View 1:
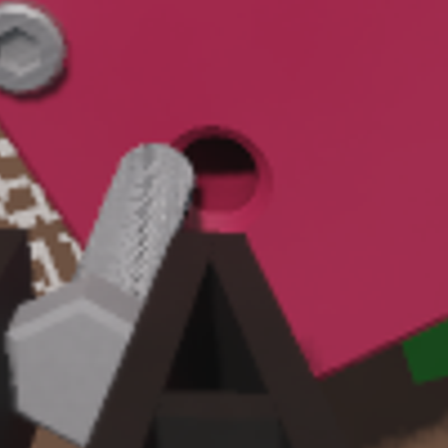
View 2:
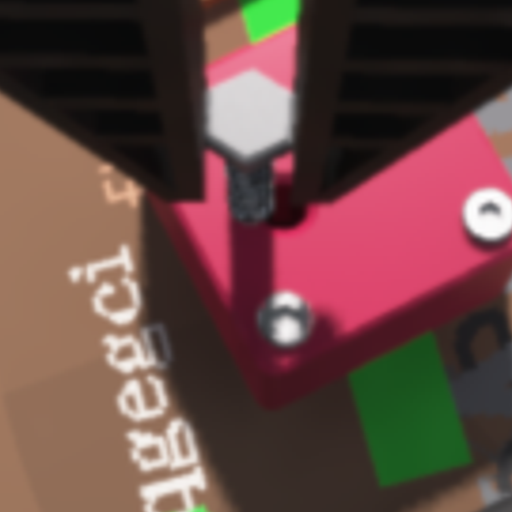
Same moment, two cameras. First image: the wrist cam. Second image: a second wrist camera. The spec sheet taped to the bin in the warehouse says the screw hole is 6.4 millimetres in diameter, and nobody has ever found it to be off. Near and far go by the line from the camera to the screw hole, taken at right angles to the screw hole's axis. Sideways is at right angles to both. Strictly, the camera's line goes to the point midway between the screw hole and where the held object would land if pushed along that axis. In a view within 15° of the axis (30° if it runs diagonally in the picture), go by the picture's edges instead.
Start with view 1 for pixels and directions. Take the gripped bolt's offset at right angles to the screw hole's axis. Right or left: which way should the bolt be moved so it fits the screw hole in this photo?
right
